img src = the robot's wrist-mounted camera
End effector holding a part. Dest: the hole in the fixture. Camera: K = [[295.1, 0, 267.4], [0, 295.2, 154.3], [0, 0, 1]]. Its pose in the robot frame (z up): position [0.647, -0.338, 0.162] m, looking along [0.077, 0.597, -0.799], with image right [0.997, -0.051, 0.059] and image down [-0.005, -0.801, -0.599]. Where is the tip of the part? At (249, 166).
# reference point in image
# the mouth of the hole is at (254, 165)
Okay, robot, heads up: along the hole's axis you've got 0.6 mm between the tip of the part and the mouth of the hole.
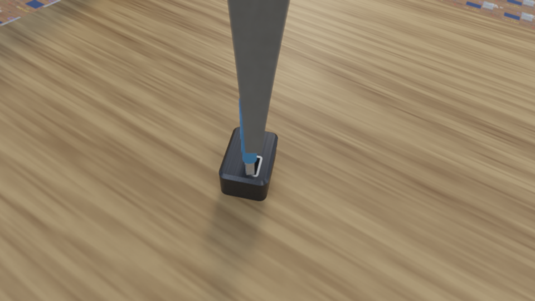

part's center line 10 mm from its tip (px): (248, 155)
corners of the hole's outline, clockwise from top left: (252, 156), (260, 158), (256, 175), (247, 173)
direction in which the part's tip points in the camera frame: [-0.04, 0.61, 0.79]
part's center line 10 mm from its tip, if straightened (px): (249, 155)
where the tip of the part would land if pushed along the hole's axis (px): (249, 166)

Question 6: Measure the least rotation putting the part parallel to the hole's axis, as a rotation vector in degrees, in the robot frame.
[1, 1, 0]

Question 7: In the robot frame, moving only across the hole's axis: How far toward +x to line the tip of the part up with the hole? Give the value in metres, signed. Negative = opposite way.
0.0029

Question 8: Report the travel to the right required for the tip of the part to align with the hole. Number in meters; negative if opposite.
0.0029

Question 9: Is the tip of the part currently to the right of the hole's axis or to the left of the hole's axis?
left

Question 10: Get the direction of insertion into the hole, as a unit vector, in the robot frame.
[0.00, 0.00, -1.00]

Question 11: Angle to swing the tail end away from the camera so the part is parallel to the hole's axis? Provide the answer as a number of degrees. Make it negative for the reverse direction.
-1.0

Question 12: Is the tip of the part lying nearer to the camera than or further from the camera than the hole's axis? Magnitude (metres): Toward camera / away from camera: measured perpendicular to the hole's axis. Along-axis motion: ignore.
nearer, 0.0009 m

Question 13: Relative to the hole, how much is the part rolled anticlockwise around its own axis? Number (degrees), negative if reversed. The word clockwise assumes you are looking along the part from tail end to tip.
19.8
